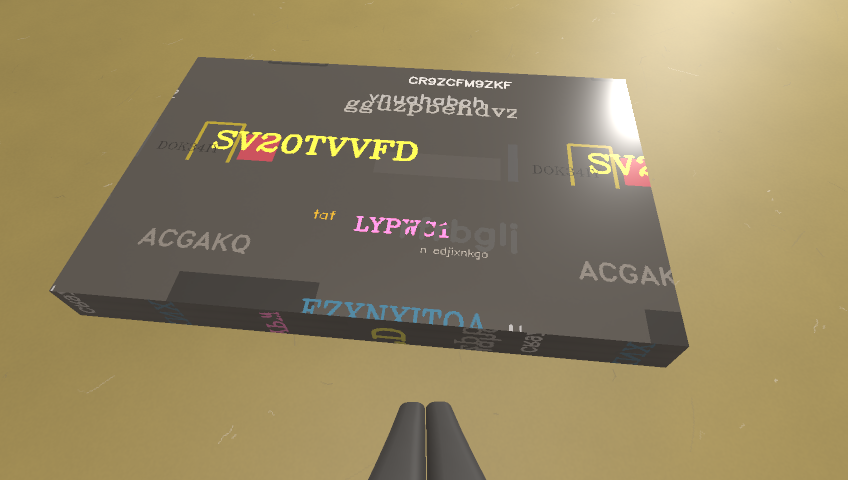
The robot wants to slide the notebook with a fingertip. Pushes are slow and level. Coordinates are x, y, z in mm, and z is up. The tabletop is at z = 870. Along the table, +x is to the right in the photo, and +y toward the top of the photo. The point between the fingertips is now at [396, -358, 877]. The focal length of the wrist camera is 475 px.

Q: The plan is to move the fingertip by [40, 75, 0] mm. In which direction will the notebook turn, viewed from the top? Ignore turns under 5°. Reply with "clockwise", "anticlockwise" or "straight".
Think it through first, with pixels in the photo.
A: The push goes from [425, 415] to [554, 167].
In the photo, it goes mostly up.
The center of mass is at [387, 182].
The push's line passes right of the center of mass.
Pushing up, right of the center of mass, turns it counterclockwise.
Answer: anticlockwise

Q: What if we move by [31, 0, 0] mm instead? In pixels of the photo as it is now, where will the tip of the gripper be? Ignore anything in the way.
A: [564, 415]
